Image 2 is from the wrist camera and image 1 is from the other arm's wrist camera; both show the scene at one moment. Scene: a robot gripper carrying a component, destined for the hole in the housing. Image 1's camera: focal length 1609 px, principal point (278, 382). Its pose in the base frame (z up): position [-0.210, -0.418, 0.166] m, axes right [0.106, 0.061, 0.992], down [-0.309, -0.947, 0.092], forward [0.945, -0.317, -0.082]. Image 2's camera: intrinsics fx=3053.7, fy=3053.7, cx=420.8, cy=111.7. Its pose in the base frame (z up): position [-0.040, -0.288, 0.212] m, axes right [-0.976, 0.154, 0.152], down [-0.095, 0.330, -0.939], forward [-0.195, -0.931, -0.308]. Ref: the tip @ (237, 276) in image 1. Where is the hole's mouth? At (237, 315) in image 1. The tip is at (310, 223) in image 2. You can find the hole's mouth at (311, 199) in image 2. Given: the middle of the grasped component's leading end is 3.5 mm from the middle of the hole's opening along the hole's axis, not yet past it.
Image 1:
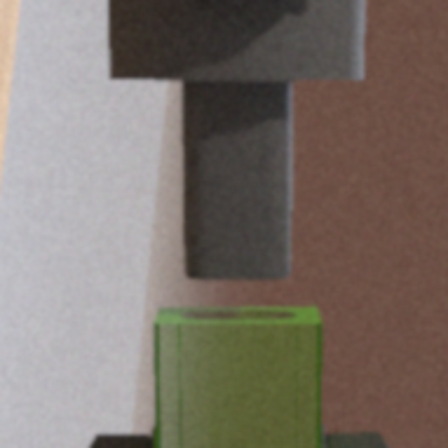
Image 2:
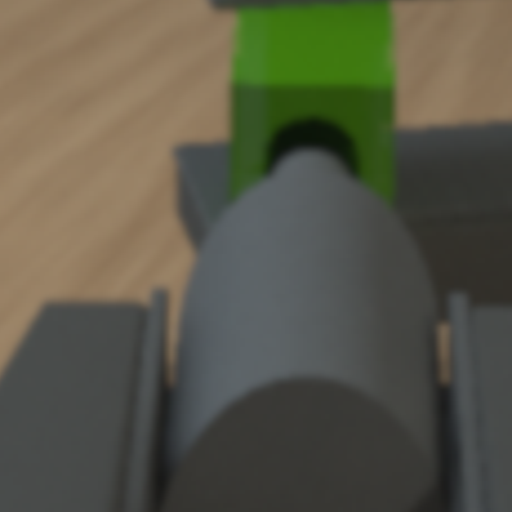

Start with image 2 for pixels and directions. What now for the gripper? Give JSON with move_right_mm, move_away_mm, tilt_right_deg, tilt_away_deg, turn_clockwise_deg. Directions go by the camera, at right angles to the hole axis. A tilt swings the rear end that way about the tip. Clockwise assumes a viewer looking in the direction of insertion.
{"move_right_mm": 0.0, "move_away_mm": 0.0, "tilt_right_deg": 0, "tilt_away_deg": 0, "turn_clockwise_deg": 0}
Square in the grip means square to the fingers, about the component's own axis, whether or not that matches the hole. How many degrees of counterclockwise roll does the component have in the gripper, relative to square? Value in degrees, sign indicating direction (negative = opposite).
0.0
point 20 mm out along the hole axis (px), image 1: (236, 91)
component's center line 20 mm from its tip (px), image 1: (236, 51)
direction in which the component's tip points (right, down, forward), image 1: [0.00, 0.98, 0.20]
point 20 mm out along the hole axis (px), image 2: (308, 351)
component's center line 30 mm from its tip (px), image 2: (305, 474)
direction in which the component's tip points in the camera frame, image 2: [-0.03, -0.39, 0.92]
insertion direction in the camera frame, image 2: [-0.03, -0.39, 0.92]
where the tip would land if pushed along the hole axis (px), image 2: (311, 199)
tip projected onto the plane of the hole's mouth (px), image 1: (237, 315)
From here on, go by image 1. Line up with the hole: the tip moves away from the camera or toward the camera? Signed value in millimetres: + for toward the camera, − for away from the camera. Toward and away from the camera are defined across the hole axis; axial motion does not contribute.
0
